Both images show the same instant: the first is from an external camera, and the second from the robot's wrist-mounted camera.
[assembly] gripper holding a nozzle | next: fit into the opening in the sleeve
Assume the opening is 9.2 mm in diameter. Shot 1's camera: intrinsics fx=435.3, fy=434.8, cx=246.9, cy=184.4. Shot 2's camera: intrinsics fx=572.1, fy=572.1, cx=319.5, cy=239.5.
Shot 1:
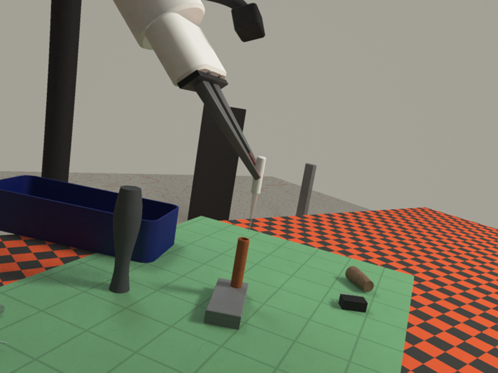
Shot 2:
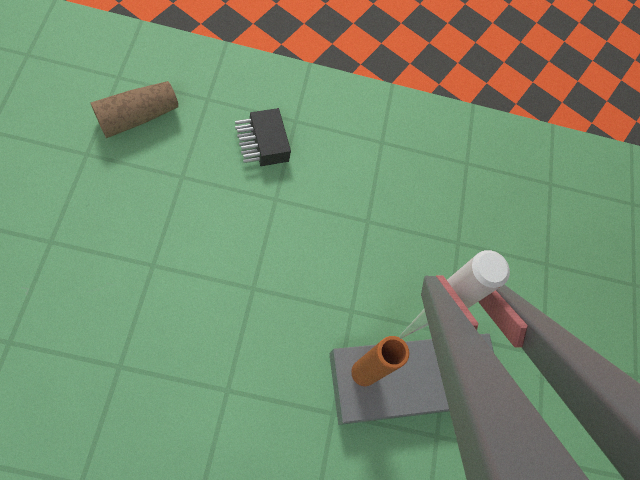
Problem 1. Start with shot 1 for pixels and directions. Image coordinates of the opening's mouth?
(243,238)

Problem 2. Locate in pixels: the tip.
(248,231)

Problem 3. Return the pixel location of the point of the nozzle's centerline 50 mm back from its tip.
(257,183)

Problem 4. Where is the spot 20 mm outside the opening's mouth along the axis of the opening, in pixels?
(247,219)

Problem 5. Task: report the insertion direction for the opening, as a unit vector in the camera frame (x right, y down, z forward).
[-0.16, 0.97, 0.18]

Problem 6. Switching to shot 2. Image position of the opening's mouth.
(393,351)

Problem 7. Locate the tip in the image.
(400,337)

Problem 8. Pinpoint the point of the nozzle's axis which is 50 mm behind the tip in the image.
(451,298)

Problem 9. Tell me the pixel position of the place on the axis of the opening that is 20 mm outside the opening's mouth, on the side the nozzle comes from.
(409,341)

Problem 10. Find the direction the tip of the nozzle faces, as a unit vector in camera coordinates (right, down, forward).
[-0.15, 0.37, 0.92]

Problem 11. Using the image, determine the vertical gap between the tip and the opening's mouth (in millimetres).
9.0 mm

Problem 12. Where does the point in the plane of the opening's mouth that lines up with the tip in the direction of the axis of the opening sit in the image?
(393,342)

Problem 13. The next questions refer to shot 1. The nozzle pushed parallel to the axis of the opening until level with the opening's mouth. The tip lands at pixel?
(247,239)

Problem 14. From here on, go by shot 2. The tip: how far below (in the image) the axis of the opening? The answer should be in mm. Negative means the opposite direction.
-3.5

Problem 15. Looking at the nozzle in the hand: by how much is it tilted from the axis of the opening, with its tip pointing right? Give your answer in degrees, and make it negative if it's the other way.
-1

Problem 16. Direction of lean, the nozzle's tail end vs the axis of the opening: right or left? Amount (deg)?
right, 1°

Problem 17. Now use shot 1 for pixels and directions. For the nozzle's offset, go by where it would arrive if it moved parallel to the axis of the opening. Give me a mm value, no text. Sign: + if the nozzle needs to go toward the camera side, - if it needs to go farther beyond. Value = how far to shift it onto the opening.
-0.8

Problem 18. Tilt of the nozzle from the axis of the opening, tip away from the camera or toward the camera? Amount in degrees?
away, 1°
